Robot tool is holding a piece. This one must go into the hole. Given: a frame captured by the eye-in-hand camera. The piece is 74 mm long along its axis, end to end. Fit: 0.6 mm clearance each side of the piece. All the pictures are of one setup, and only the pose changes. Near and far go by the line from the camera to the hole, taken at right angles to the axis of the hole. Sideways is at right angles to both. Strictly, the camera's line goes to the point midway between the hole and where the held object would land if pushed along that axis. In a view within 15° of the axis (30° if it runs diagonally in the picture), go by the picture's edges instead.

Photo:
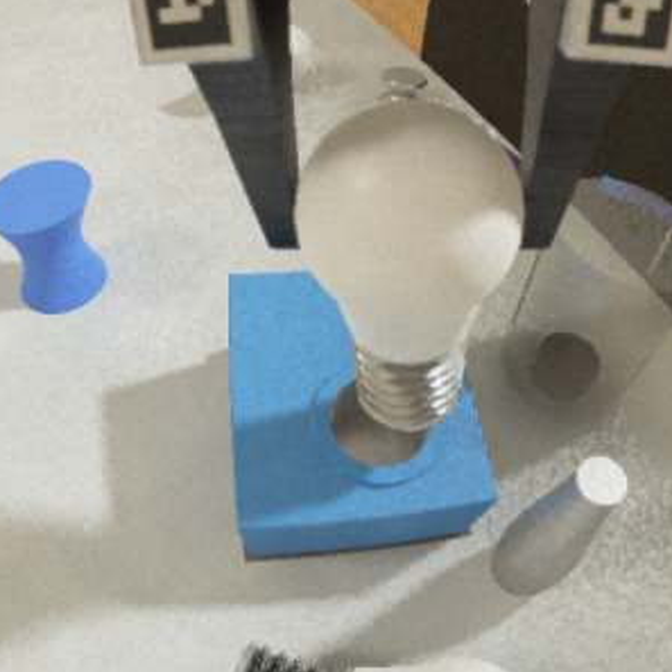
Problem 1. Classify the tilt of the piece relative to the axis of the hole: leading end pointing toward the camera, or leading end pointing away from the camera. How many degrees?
Toward, 8°
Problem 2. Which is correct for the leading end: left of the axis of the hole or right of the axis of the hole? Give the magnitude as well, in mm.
Right, 4.7 mm
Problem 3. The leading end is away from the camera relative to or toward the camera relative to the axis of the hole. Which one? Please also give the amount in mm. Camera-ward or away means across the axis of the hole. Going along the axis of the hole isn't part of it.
Away, 3.0 mm
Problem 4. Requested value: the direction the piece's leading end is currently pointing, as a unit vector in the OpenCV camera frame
[0.00, 0.79, 0.61]

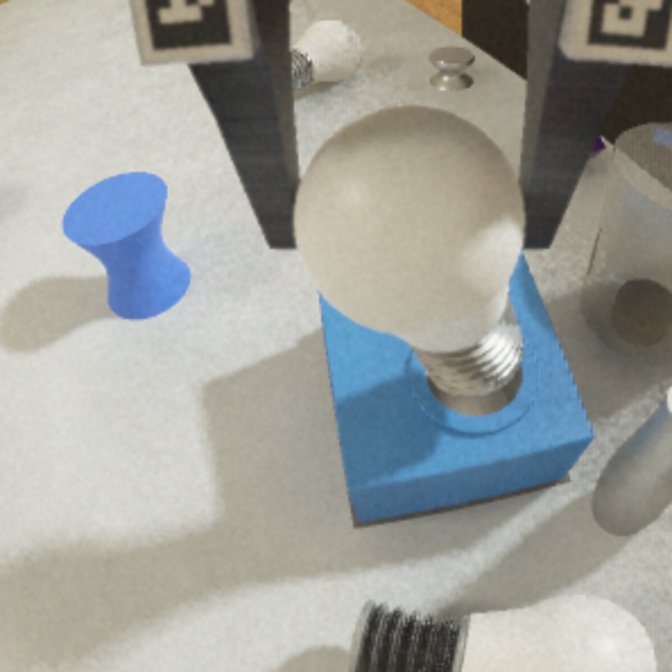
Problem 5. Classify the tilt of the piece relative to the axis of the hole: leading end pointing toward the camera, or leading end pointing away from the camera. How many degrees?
Away, 5°
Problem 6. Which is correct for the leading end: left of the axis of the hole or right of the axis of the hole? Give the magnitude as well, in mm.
Left, 0.8 mm
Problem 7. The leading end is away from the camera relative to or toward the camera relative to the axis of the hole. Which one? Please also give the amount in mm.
Toward, 2.4 mm
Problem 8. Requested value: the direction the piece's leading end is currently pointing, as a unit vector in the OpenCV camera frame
[0.31, 0.61, 0.73]

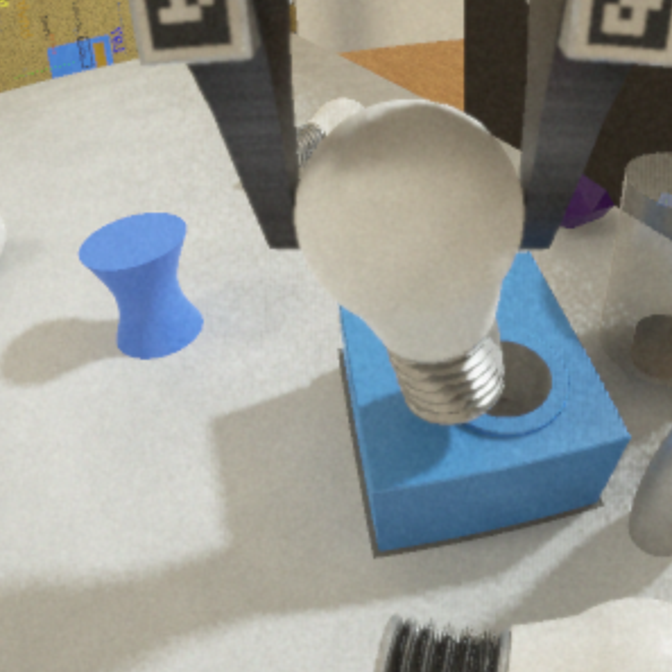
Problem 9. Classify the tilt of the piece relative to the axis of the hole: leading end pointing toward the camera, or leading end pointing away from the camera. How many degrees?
Away, 4°
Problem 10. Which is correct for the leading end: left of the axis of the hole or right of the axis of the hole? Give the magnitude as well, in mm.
Left, 12.2 mm
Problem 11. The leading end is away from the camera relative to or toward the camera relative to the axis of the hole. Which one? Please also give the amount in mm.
Toward, 10.8 mm
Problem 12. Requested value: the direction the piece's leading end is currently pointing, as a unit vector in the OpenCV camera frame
[0.21, 0.76, 0.62]

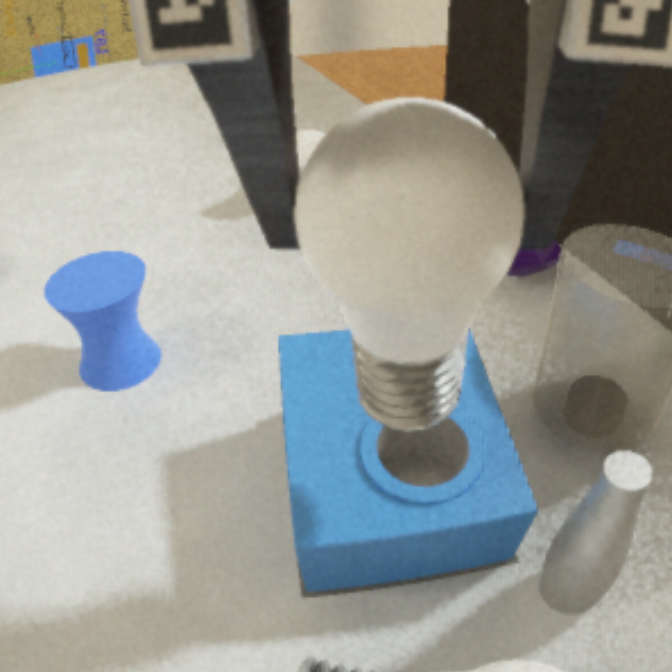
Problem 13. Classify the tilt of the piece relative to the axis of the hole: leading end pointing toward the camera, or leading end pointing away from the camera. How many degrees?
0°
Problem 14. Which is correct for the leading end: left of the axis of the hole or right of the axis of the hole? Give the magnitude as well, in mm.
Left, 5.4 mm
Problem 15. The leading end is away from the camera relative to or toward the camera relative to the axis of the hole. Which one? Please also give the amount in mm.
Toward, 3.7 mm
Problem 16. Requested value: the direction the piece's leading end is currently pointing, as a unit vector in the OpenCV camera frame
[0.00, 0.79, 0.61]

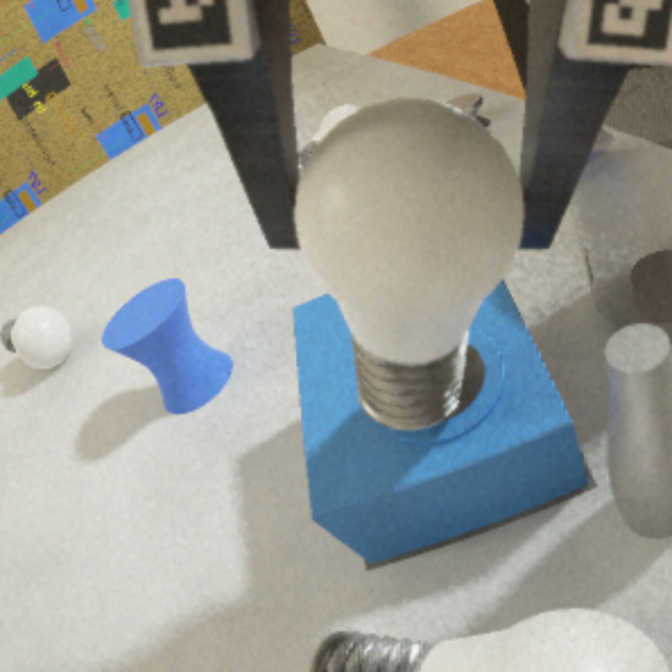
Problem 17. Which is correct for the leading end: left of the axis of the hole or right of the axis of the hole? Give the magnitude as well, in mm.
Left, 6.9 mm
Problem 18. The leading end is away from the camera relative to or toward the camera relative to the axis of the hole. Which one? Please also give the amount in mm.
Toward, 3.6 mm
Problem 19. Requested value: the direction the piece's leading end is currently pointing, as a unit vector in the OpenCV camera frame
[0.00, 0.79, 0.61]

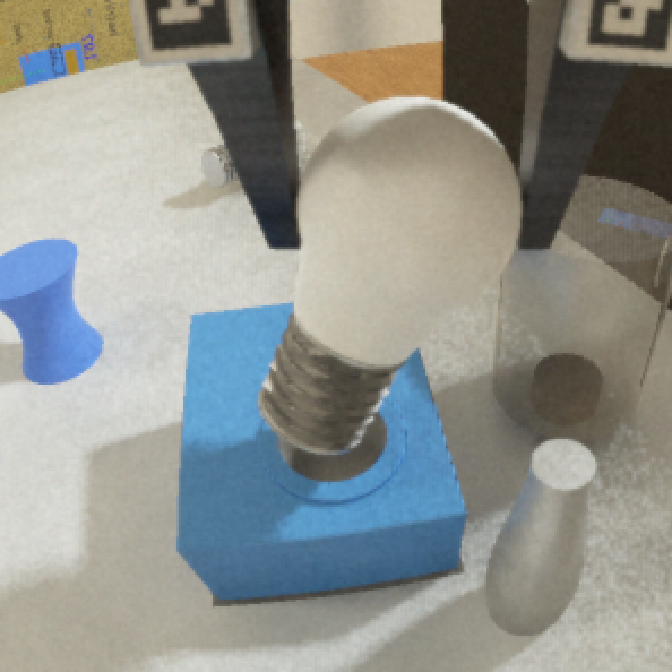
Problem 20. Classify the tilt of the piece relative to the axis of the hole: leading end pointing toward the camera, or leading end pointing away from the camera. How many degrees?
Toward, 11°
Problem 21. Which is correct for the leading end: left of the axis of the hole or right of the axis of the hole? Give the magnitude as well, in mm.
Left, 4.3 mm
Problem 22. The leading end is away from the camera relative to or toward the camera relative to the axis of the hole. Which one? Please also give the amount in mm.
Toward, 2.9 mm
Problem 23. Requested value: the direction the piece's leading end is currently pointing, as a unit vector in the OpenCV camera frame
[-0.42, 0.86, 0.30]
